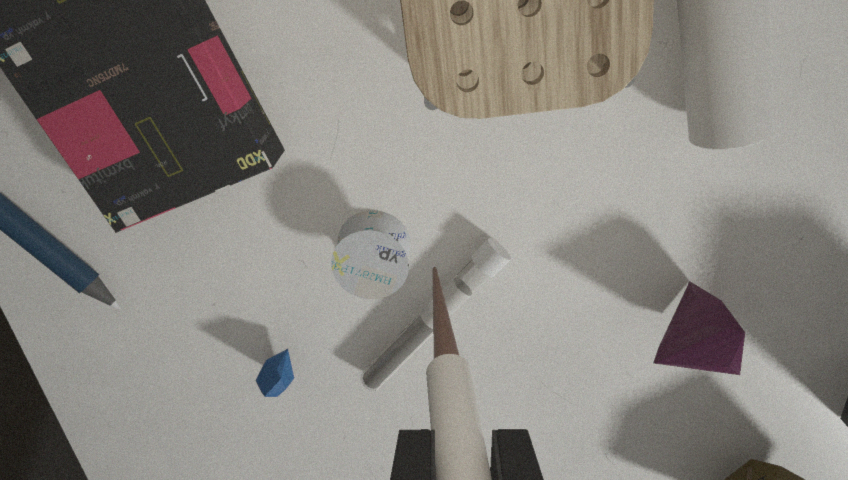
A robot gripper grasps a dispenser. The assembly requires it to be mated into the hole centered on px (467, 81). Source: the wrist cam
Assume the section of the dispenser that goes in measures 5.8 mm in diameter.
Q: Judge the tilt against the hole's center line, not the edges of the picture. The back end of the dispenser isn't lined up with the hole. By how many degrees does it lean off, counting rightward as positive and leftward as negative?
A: +3°
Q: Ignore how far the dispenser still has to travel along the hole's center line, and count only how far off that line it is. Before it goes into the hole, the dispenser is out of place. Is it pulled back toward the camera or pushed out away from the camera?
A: Pushed out
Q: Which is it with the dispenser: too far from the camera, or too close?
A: Too far from the camera, 39 mm.
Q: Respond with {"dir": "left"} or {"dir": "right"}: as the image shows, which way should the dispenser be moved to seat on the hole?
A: {"dir": "right"}
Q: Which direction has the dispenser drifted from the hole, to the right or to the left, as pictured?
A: It has drifted to the left.
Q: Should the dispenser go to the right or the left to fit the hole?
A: It should go to the right.
